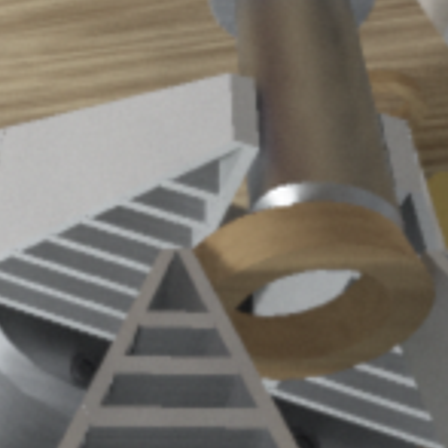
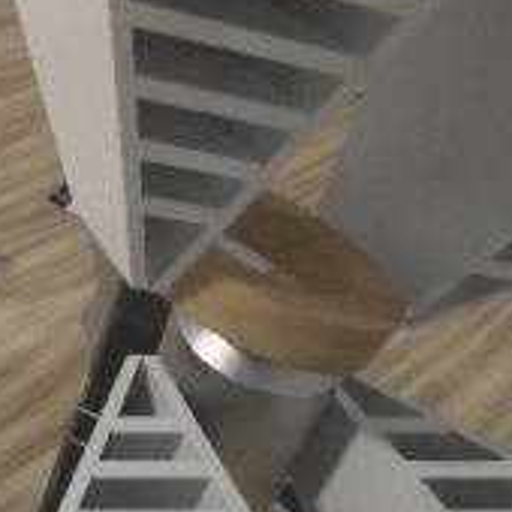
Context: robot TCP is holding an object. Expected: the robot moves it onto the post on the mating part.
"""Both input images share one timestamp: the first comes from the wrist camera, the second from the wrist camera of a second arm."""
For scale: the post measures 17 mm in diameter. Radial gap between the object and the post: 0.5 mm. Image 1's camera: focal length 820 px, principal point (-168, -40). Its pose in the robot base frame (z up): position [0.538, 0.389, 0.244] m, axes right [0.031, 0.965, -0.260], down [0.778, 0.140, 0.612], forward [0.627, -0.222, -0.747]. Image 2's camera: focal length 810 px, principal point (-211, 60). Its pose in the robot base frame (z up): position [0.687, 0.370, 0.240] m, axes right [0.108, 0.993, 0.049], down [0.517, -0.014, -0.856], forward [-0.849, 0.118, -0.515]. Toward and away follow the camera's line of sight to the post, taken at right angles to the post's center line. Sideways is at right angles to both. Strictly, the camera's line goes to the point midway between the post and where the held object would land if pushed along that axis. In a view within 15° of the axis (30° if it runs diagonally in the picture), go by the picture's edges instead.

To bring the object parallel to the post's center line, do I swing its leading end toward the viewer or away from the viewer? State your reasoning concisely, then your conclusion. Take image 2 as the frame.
If it were straight, the object would be seen about 50° from end-on
It's seen about 66° from end-on
Its rear end leans 66 - 50 = 16° away from the viewer, so its leading end points toward the viewer
Final answer: Away
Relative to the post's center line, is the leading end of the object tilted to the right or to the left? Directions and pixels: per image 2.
Left
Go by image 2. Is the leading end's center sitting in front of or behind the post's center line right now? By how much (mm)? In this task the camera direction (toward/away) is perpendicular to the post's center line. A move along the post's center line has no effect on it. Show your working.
Image 2: leading end at (232, 276), post at (263, 317)
Image 1: leading end at (286, 272), post at (326, 239)
Let g be the gap along the axis, d the offset away from image 2's camera, and s the offset to the right in image 2
s ≈ -4.0 mm
In image 2 it looks 2.5 mm out along the axis: 0.75 g + 0.66 d + 0.02 s = 2.5
In image 1 it looks 3.8 mm out along the axis: 0.81 g - 0.23 d + 0.54 s = 3.8
Solving: g = 6.4 mm, d = -3.4 mm
Final answer: In front, 3.4 mm
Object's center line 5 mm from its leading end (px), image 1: (305, 310)
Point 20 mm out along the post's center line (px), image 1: (350, 398)
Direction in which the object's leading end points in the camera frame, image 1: [0.02, -0.57, 0.82]
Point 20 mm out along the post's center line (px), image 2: (325, 175)
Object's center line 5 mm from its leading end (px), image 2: (256, 239)
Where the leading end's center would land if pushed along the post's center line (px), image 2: (215, 319)
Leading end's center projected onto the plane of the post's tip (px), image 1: (281, 227)
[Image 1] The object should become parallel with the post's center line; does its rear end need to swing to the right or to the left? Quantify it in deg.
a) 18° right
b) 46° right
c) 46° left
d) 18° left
d
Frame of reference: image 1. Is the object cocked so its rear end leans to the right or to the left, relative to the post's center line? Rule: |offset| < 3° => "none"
Right
